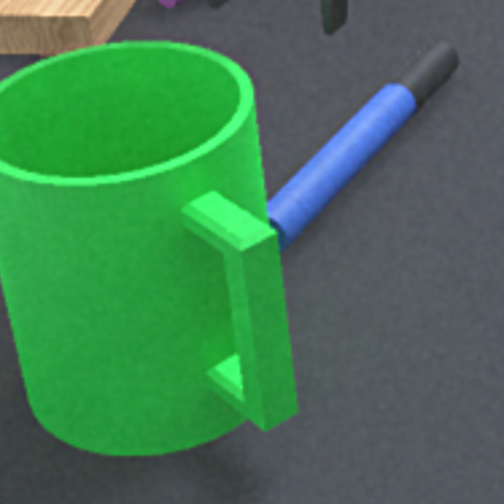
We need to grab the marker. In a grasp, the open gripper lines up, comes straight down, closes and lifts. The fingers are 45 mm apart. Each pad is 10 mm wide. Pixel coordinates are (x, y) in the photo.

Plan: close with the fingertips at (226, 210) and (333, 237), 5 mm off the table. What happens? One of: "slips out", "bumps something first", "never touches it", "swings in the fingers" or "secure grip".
secure grip
